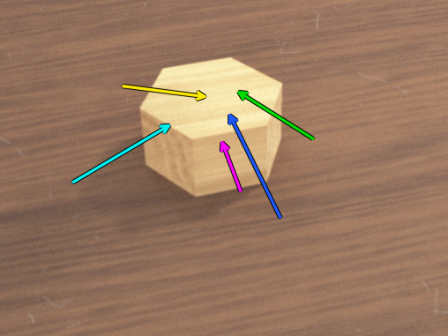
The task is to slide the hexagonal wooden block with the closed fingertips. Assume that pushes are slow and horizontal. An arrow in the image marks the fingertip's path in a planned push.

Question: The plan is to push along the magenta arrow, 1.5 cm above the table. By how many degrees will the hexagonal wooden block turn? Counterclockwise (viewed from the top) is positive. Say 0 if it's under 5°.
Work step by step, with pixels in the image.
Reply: The push goes from (240, 190) to (222, 142).
In the image, it goes mostly up.
The center of mass is at (213, 124). Projected to the push's height, it's at (213, 119).
The push's line passes through the center of mass.
Pushing up, through the center of mass, slides it with almost no turn.
Answer: 0
